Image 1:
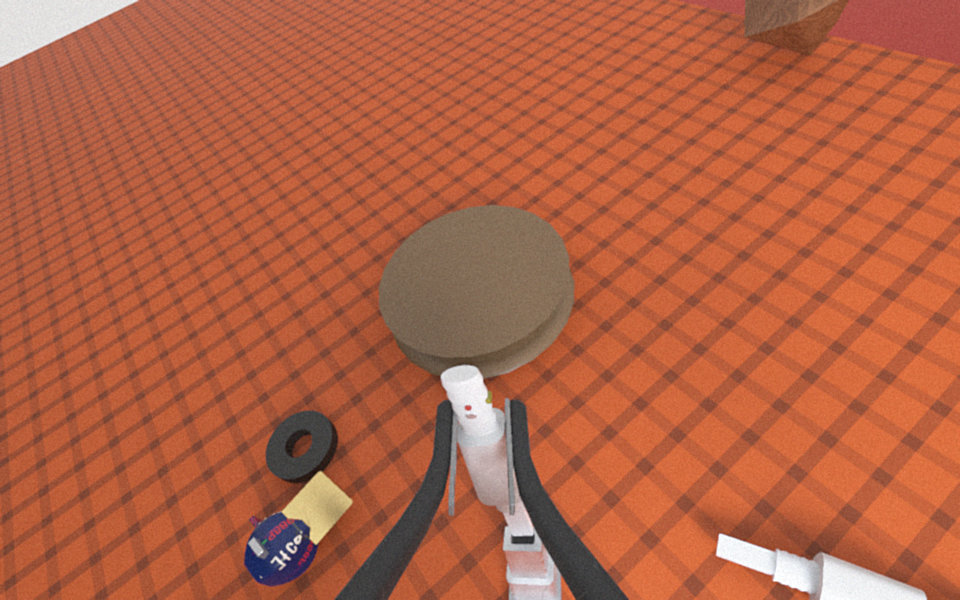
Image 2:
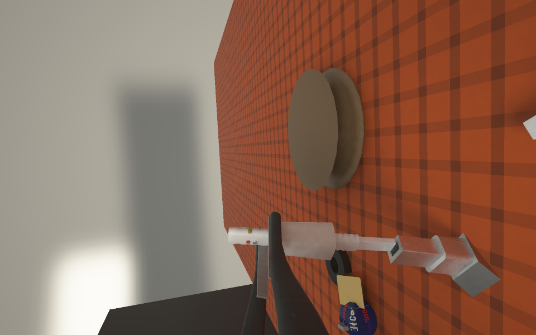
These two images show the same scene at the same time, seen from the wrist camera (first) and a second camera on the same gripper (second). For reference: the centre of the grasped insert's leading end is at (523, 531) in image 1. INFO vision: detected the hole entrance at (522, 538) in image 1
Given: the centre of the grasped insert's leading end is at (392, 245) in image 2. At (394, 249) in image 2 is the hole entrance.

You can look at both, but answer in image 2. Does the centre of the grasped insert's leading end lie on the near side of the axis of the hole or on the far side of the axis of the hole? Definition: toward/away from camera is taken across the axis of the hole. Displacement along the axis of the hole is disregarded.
Far side
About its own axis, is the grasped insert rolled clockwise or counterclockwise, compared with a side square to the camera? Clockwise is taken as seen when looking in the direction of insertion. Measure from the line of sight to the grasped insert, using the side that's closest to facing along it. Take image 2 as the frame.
Counterclockwise
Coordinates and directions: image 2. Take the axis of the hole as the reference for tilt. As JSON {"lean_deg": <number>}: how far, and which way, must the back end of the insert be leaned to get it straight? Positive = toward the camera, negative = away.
{"lean_deg": 2}
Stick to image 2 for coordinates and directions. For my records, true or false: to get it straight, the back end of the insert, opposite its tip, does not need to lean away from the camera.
True
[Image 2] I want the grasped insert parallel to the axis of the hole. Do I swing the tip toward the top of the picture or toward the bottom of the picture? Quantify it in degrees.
3° down
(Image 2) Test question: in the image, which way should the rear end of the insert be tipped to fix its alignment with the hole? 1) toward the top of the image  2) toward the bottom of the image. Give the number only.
1
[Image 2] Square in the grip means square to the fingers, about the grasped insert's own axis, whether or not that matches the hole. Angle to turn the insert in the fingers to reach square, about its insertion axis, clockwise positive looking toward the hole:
-6°
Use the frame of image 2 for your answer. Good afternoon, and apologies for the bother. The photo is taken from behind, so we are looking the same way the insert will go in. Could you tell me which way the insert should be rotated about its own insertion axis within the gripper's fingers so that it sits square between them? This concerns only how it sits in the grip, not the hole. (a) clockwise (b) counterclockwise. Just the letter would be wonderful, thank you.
b
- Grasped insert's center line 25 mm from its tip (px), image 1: (506, 490)
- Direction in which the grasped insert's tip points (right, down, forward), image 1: [0.25, 0.77, 0.58]
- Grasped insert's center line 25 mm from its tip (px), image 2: (340, 241)
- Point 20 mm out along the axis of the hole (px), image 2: (353, 244)
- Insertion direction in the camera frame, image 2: [0.99, 0.13, 0.07]
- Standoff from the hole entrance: 0.4 mm
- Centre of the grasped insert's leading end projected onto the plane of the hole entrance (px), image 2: (393, 245)
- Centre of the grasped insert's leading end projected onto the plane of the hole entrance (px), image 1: (523, 532)
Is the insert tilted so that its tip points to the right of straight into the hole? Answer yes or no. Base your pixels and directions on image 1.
yes
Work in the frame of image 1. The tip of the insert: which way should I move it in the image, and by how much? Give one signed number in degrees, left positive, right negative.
4°
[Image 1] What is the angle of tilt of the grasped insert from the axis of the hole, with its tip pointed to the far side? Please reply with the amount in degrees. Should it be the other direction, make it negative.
0
